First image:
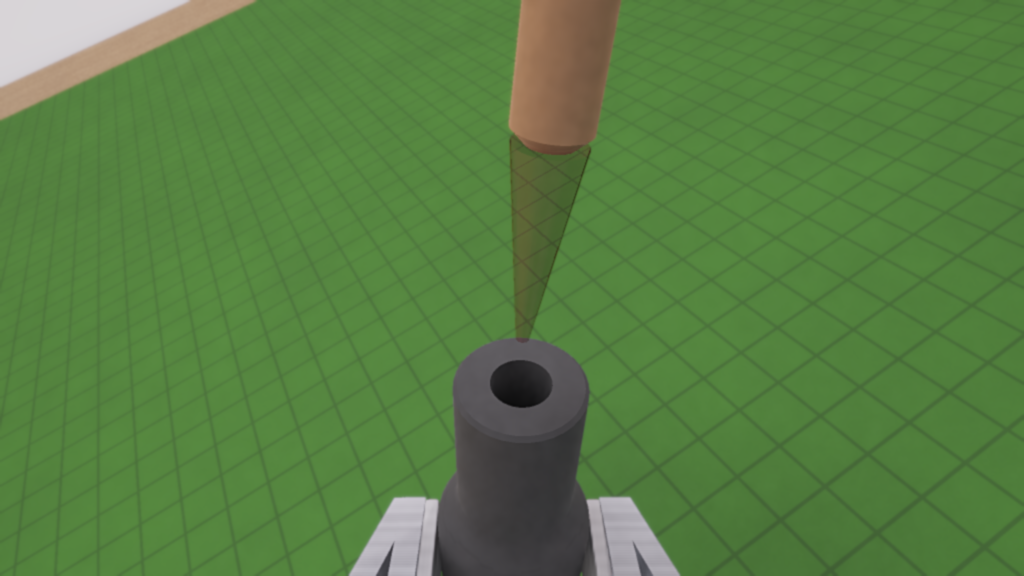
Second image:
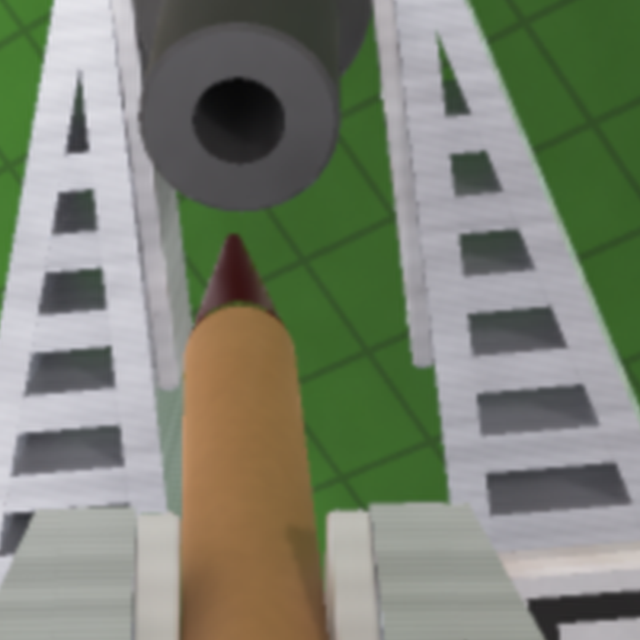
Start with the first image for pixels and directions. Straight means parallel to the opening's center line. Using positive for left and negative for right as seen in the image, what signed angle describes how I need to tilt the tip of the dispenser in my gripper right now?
-4°
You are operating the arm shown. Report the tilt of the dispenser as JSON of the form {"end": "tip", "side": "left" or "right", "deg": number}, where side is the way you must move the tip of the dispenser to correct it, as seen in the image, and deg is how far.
{"end": "tip", "side": "right", "deg": 4}
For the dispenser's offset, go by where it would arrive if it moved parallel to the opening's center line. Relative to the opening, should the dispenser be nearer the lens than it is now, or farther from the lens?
Farther
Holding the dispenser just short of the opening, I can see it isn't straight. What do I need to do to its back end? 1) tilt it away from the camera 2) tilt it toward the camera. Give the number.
2
